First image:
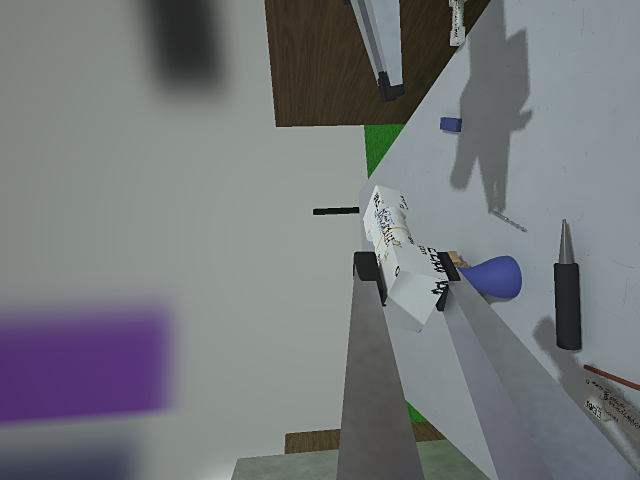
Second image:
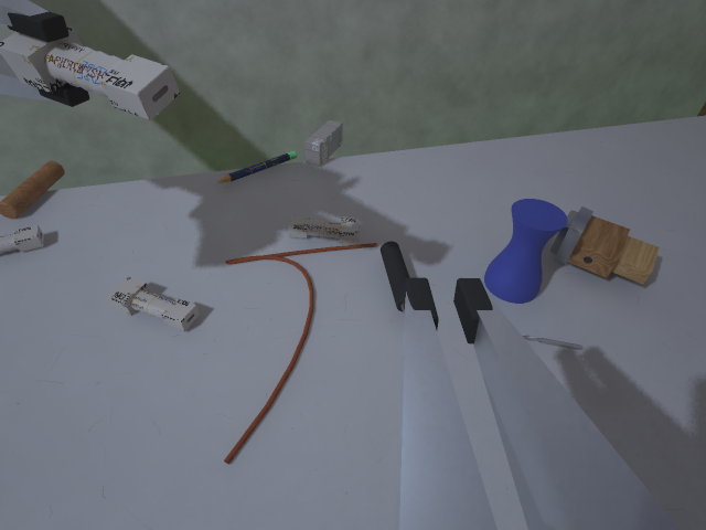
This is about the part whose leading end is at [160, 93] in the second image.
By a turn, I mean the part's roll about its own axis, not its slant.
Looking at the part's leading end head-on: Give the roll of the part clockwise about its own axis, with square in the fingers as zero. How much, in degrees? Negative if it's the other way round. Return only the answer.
-14

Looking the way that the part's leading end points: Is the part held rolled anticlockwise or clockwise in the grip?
clockwise

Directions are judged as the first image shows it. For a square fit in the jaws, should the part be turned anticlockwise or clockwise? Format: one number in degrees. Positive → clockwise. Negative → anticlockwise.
-14

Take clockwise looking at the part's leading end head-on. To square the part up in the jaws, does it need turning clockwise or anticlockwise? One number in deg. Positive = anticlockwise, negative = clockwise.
-14
